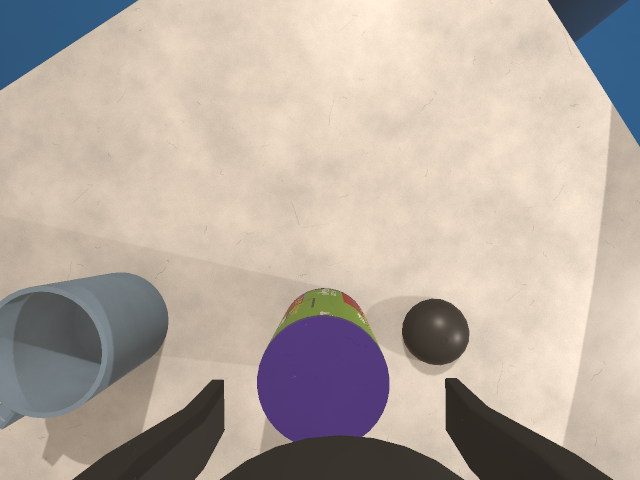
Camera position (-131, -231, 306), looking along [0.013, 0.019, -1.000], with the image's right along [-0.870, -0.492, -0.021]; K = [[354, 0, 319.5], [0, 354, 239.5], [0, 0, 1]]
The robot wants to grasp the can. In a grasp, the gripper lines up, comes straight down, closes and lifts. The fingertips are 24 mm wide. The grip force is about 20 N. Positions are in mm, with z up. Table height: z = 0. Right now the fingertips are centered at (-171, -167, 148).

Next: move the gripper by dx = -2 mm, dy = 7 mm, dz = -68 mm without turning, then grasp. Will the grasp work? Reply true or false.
true

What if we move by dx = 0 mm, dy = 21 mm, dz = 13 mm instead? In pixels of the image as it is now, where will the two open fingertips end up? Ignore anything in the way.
(189, 464) and (429, 464)

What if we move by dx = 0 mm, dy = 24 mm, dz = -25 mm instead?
(216, 421) and (405, 421)

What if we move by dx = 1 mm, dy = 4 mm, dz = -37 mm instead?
(239, 378) and (418, 377)

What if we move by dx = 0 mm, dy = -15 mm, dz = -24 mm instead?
(251, 358) and (444, 356)

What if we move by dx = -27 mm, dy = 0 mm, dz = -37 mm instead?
(286, 398) and (466, 397)
